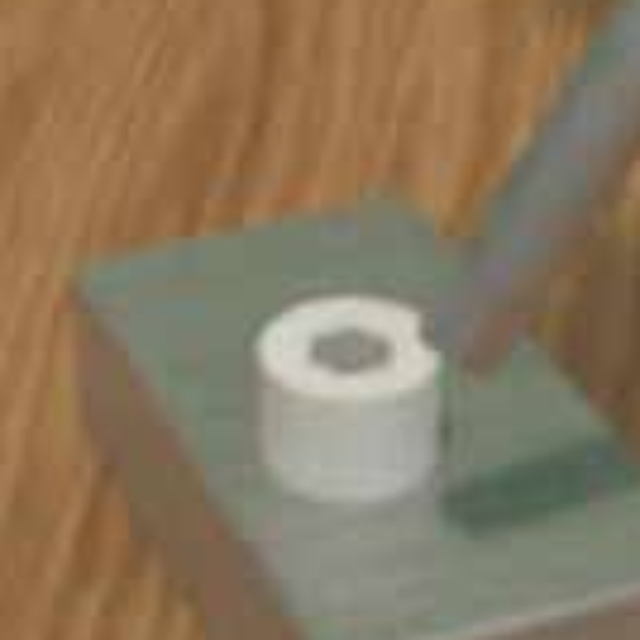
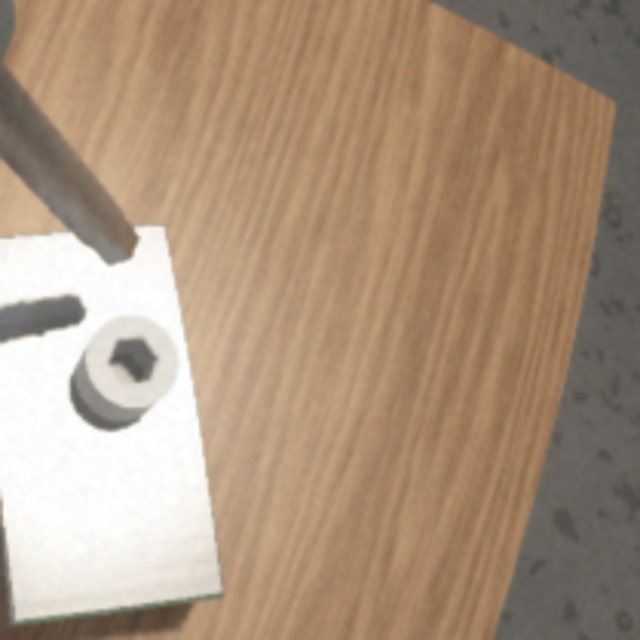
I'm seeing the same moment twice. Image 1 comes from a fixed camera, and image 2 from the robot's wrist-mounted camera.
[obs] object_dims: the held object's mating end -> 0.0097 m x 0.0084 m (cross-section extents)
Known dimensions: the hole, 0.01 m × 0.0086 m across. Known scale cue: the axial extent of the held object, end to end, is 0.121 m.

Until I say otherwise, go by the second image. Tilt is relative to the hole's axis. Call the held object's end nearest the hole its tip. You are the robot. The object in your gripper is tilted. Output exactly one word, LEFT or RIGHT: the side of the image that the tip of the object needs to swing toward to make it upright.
LEFT
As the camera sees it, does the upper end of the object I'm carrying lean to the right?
No
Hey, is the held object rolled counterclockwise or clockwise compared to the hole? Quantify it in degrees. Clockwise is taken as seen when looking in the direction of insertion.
0 degrees
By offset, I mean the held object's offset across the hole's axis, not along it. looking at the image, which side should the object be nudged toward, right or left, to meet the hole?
right
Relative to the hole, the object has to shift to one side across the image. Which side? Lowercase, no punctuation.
right
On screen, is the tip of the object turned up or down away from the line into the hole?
down
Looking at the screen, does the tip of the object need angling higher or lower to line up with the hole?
Higher
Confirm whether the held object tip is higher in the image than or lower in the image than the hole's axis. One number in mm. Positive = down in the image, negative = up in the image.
-19.2
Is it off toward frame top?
Yes
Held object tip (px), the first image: (453, 350)
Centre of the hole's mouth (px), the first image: (350, 348)
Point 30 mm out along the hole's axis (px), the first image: (353, 95)
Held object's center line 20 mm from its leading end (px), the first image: (560, 185)
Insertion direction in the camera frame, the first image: [-0.01, 0.89, 0.46]
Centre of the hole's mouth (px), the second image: (133, 360)
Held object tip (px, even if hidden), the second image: (117, 245)
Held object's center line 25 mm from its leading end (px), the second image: (71, 191)
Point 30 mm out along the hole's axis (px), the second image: (172, 314)
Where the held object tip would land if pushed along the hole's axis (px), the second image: (106, 265)
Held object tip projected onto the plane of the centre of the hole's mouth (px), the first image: (450, 445)
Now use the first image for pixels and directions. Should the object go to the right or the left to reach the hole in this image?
The left
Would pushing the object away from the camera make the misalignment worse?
No
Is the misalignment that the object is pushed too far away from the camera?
No
